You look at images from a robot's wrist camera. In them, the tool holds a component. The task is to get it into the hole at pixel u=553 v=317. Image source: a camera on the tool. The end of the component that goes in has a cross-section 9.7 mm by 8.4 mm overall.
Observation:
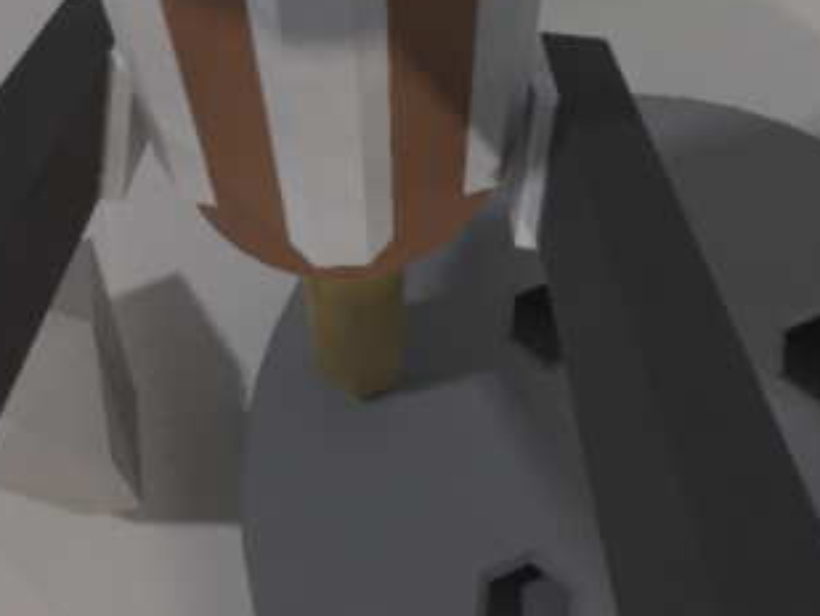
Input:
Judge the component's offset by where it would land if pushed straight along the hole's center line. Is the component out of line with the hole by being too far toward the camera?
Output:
Yes

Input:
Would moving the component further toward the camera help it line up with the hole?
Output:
No

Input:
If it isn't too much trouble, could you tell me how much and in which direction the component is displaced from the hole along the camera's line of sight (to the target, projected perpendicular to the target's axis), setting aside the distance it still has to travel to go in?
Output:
11.4 mm toward the camera

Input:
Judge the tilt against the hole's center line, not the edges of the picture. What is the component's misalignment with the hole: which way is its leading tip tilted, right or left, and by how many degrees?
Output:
Right, 3 degrees

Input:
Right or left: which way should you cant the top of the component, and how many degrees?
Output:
Right, 3 degrees

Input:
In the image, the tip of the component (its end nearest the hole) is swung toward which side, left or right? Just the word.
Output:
right

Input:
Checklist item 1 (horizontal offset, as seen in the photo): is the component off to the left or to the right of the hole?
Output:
Left
